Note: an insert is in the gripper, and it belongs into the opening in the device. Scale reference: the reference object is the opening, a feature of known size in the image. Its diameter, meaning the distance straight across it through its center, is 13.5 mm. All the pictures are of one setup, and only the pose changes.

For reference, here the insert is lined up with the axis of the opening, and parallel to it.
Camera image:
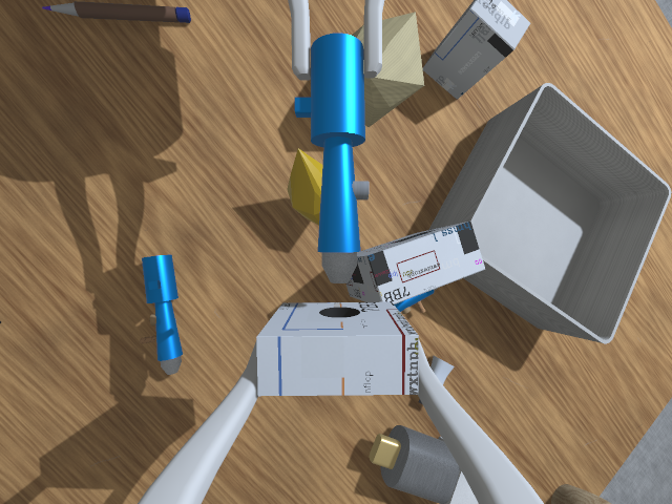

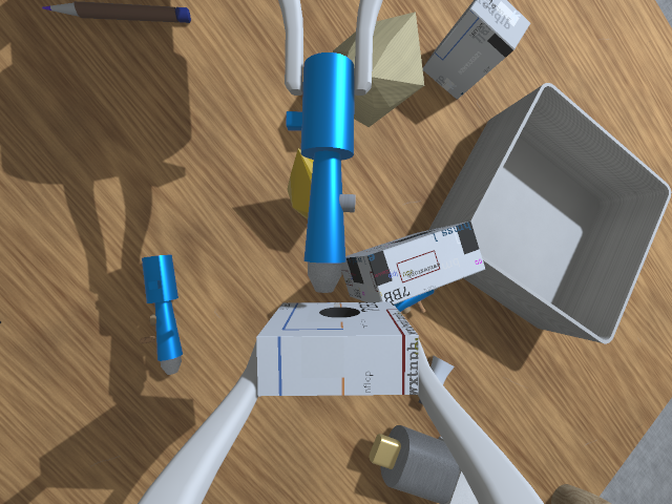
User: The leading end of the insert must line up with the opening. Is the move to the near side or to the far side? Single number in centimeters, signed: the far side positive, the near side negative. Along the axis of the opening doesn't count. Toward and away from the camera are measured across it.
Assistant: -0.3
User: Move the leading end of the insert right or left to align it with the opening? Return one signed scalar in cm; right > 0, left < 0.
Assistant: 0.5
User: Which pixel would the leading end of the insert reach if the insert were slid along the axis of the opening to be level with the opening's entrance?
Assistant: (324,310)
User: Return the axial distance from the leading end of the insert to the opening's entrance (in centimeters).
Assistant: 0.7 cm
